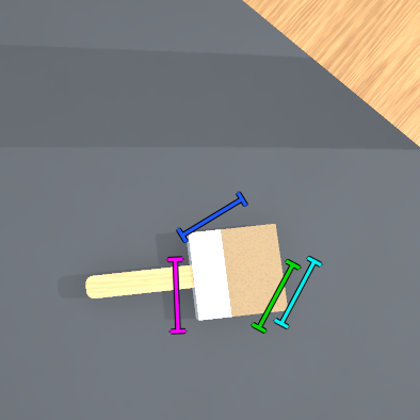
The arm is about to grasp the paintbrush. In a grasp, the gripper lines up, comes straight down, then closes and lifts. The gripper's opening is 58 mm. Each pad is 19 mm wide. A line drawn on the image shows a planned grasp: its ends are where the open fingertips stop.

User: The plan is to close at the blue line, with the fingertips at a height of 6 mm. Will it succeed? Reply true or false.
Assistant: false
